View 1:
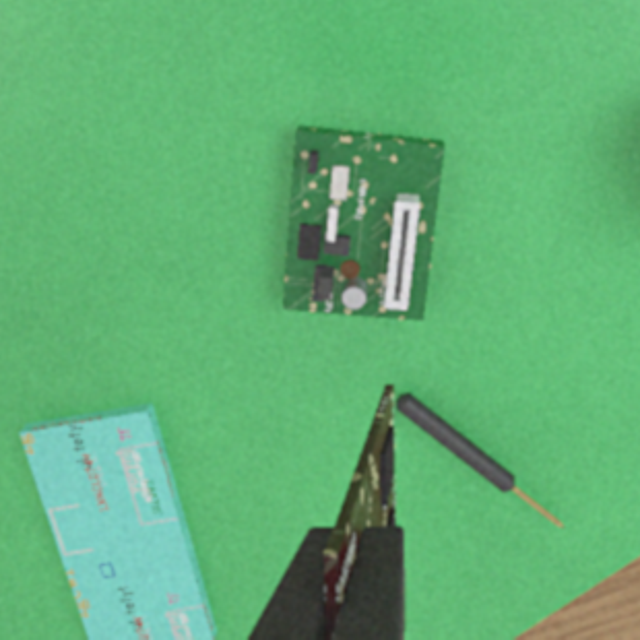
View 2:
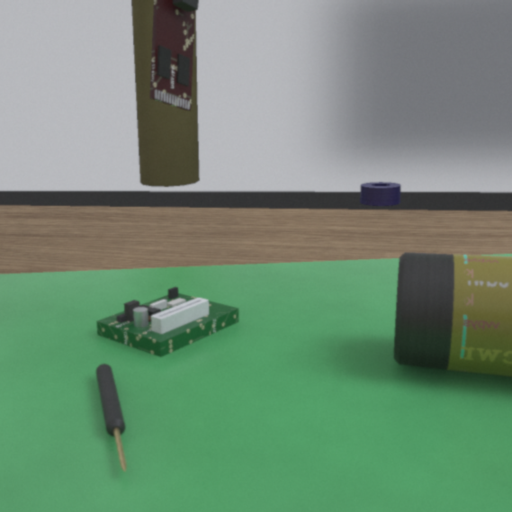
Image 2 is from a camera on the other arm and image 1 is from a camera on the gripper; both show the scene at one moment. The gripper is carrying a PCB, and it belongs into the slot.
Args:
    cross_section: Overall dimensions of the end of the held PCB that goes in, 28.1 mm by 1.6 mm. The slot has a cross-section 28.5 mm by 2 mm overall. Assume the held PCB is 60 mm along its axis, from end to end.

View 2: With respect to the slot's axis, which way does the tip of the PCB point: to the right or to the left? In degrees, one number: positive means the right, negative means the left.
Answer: -4.6
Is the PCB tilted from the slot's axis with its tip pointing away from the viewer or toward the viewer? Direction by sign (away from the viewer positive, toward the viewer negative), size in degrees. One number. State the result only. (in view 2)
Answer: -13.9
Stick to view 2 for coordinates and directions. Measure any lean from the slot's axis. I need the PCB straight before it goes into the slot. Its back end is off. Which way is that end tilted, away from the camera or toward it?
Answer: Away from the camera.
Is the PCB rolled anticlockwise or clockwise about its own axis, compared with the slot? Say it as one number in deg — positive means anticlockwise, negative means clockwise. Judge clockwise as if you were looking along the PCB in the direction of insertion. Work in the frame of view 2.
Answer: 7.6
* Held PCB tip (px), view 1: (391, 460)
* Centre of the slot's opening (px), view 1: (401, 256)
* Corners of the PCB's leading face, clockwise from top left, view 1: (385, 383), (394, 383), (396, 536), (387, 537)
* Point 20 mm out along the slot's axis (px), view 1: (400, 286)
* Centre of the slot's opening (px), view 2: (180, 307)
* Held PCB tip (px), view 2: (171, 105)
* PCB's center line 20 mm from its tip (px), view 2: (173, 58)
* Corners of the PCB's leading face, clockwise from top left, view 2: (149, 98), (152, 98), (190, 111), (187, 111)
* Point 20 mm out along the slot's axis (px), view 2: (179, 266)
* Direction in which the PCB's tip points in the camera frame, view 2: [-0.04, 1.00, 0.02]
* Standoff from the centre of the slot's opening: 9.16 cm
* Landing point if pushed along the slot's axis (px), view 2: (178, 308)
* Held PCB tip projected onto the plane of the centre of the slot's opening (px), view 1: (399, 258)
